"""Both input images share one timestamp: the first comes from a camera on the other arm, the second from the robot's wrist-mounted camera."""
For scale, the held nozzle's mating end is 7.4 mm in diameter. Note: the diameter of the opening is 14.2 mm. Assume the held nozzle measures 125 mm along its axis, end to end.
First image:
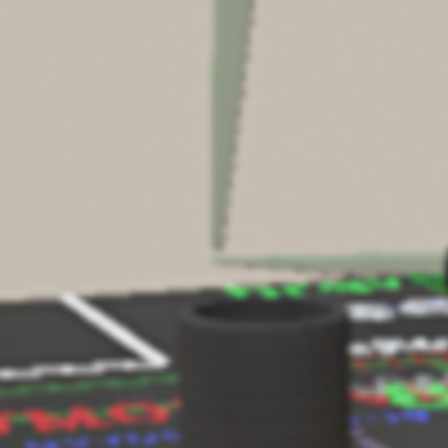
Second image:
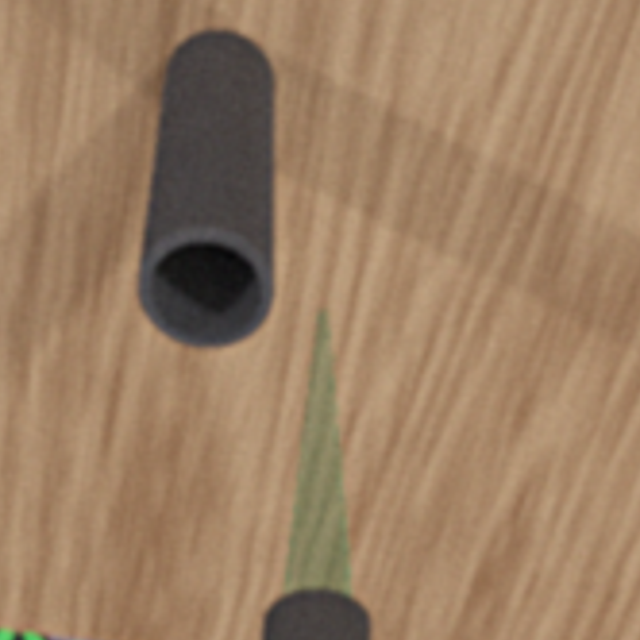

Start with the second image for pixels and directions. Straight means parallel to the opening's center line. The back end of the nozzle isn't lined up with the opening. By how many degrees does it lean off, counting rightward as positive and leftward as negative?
-2°
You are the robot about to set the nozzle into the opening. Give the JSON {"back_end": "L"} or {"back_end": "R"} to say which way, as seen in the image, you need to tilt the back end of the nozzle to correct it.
{"back_end": "R"}
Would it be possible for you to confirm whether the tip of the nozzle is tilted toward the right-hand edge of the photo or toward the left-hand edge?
It is tilted toward the right-hand edge.
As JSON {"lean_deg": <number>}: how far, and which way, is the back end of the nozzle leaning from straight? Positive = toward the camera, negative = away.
{"lean_deg": -4}
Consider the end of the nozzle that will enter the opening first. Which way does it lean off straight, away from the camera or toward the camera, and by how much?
Toward the camera, 4°
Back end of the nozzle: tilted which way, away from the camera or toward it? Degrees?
Away from the camera, 4°
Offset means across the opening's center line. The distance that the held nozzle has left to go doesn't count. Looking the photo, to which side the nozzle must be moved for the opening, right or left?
Left
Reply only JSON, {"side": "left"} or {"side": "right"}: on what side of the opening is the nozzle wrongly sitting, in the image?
{"side": "right"}
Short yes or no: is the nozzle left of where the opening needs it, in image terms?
No
